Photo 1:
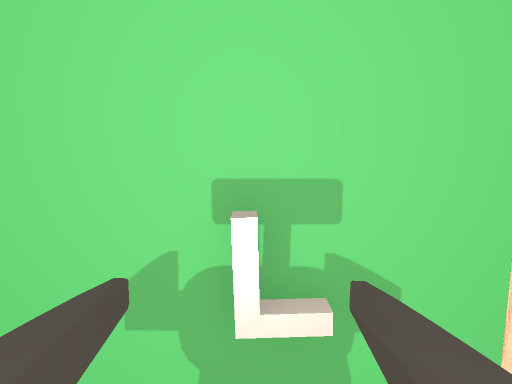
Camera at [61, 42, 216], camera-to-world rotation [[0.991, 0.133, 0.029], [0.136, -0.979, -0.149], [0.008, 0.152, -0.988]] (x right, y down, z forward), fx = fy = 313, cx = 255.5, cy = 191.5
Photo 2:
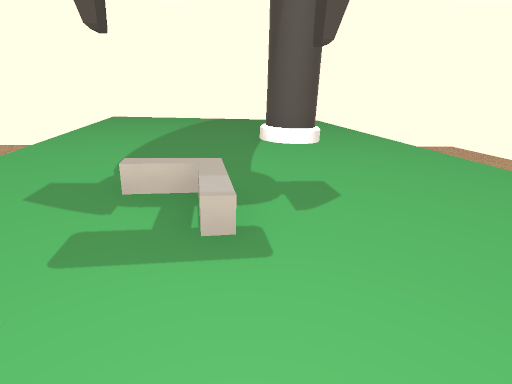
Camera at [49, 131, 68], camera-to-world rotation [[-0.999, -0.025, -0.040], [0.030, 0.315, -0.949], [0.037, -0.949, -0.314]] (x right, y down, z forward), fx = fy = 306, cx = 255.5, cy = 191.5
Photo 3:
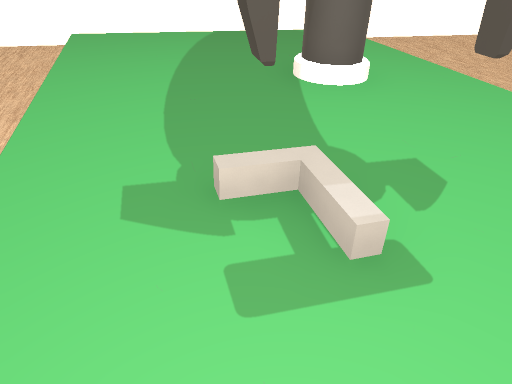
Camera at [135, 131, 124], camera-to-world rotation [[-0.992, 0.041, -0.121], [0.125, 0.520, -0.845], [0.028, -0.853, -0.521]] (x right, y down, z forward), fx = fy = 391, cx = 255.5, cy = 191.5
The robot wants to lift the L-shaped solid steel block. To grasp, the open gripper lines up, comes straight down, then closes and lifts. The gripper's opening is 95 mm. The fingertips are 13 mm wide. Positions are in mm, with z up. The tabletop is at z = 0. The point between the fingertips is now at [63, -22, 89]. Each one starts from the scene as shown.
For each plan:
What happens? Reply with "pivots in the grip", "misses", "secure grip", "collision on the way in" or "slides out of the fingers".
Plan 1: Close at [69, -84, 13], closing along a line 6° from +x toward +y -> collision on the way in
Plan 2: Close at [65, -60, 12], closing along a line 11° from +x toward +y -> secure grip
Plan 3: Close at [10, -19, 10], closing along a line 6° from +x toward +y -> collision on the way in
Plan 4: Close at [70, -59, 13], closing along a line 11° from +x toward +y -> secure grip
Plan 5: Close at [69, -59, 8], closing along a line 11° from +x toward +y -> secure grip
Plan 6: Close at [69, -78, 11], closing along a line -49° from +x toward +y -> slides out of the fingers
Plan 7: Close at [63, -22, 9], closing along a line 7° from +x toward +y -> secure grip
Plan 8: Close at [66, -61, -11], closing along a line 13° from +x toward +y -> collision on the way in
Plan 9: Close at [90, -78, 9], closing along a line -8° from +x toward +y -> secure grip
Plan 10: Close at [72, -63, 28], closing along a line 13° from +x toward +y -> misses
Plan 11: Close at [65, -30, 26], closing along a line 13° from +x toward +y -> misses
